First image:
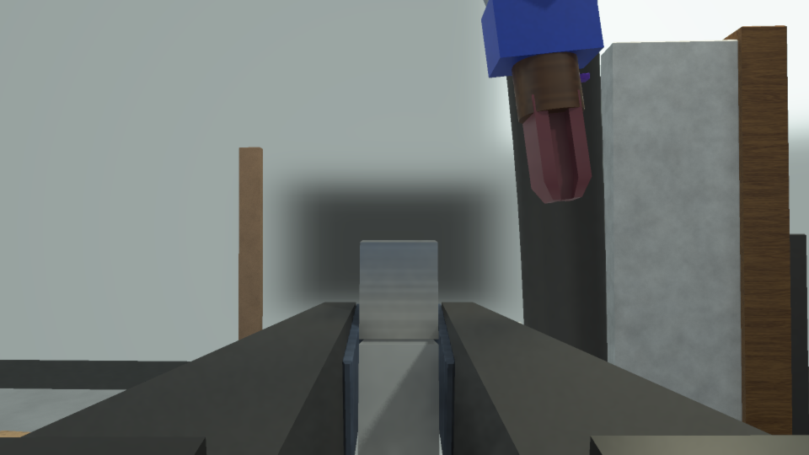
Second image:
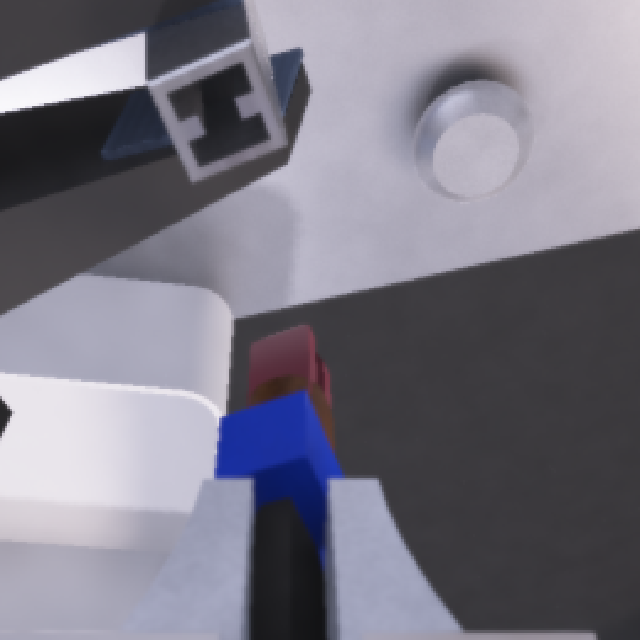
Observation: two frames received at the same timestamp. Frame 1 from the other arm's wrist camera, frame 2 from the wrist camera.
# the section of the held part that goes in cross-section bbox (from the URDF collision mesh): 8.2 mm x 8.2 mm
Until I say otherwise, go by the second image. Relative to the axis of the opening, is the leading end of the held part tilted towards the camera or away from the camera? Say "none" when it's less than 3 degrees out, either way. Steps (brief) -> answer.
If it were straight, the held part would be seen about 38° from end-on
It's seen about 32° from end-on
Its rear end leans 38 - 32 = 6° towards the camera, so its leading end points away from the camera
So: away

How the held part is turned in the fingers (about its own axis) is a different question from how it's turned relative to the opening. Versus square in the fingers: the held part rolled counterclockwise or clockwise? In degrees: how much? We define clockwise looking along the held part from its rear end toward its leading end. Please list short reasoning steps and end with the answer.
Across its leading end, its midline runs from (273, 352) to (307, 340)
Square in the fingers, that would run from (272, 346) to (309, 346)
So it's rolled about 21° counterclockwise
So: 21 degrees counterclockwise

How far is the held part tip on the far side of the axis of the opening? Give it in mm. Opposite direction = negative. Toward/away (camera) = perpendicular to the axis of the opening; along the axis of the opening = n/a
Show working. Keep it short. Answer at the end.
The second image: leading end at (290, 346), opening at (220, 117)
The first image: leading end at (562, 200), opening at (398, 244)
Let g be the gap along the axis, d the offset away from the second image's camera, and s the offset to the right in the second image
s ≈ 4.4 mm
In the second image it looks 28.5 mm out along the axis: 0.41 g + 0.91 d - 0.04 s = 28.5
In the first image it looks 7.6 mm out along the axis: 0.99 g + 0.03 d - 0.11 s = 7.6
Solving: g = 7.3 mm, d = 28.2 mm
So: 28.2

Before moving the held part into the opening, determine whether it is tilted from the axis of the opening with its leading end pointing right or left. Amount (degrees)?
6 degrees right
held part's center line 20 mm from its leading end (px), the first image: (547, 87)
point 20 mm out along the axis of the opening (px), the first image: (399, 133)
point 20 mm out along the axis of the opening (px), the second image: (231, 208)
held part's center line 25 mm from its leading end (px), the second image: (290, 465)
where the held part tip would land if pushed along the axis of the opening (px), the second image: (285, 313)
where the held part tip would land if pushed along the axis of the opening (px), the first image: (564, 243)

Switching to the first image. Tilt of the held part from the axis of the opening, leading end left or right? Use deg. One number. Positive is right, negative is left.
6
